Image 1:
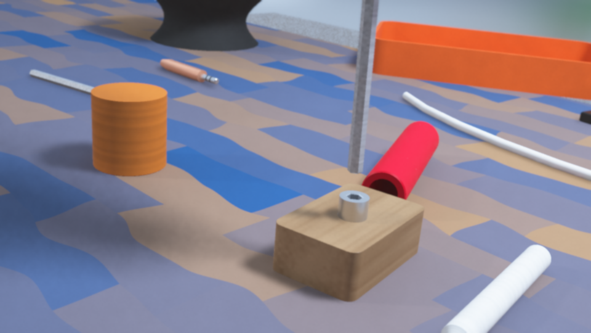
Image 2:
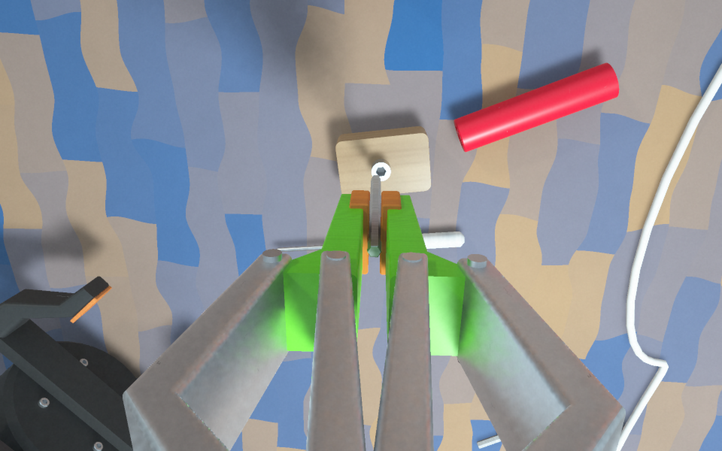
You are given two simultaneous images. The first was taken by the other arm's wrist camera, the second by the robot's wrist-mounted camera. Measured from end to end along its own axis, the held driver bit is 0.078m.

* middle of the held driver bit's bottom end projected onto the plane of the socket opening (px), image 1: [351, 199]
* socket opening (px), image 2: [381, 171]
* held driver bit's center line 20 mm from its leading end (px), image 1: [361, 103]
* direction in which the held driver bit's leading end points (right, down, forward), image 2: [0.03, -0.37, 0.93]
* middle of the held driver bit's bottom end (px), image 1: [354, 171]
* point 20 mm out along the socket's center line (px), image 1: [362, 131]
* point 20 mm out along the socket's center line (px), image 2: [381, 185]

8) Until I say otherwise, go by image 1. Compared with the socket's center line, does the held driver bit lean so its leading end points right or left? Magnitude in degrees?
1.3° right
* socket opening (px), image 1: [354, 196]

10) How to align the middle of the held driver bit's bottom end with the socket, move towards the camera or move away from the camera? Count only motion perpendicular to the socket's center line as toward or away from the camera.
away

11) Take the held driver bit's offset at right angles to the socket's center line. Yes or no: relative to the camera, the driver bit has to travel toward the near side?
No

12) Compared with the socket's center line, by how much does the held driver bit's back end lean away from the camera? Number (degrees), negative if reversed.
0.7
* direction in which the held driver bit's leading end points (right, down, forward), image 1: [-0.06, 0.94, 0.34]
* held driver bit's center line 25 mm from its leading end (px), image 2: [375, 196]

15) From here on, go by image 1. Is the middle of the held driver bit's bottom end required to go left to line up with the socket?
no

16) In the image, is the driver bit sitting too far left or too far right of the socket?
Left
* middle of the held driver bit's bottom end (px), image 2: [376, 178]
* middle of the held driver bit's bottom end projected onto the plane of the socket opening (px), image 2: [376, 173]

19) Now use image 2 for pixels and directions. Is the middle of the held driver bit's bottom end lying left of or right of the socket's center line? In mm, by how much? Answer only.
2.3 mm left
